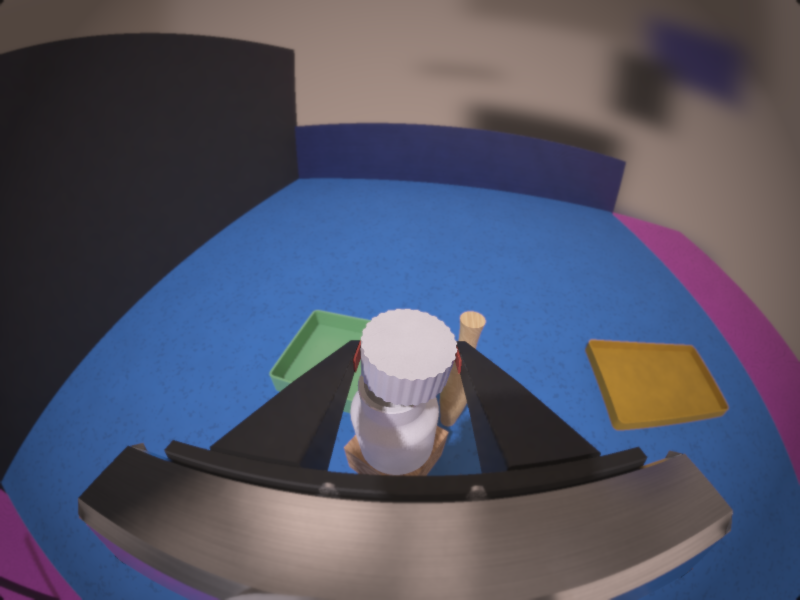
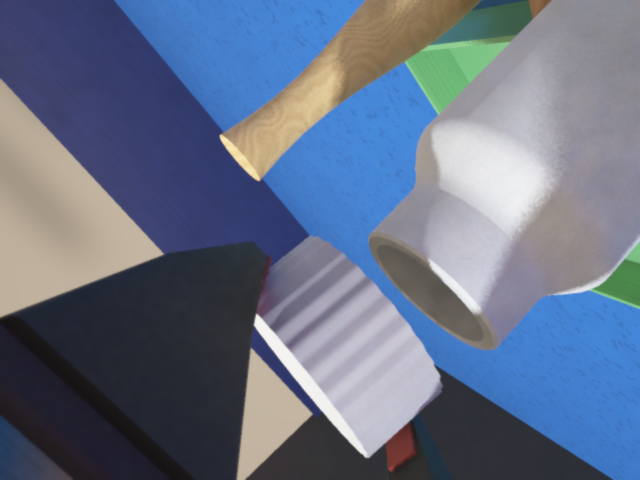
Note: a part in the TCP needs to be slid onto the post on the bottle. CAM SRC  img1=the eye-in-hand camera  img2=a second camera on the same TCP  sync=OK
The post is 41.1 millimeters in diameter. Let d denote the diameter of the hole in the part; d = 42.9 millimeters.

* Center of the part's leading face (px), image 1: (404, 368)
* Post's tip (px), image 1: (392, 382)
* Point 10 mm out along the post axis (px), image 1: (392, 372)
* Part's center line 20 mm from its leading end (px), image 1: (409, 344)
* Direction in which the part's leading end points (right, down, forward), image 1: [-0.10, 0.77, 0.63]
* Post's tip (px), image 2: (428, 293)
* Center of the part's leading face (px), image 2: (371, 314)
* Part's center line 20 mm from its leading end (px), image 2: (307, 368)
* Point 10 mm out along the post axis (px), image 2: (401, 323)
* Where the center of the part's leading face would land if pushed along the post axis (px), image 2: (409, 273)
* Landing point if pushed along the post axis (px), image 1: (404, 382)

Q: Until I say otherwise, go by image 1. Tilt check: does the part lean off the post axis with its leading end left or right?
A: Left

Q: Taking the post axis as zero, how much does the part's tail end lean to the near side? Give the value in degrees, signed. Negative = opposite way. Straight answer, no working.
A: 0

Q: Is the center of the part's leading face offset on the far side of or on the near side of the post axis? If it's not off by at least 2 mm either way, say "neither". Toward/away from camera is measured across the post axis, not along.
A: neither

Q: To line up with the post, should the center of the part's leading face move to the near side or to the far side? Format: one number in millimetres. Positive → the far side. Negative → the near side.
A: 0.5
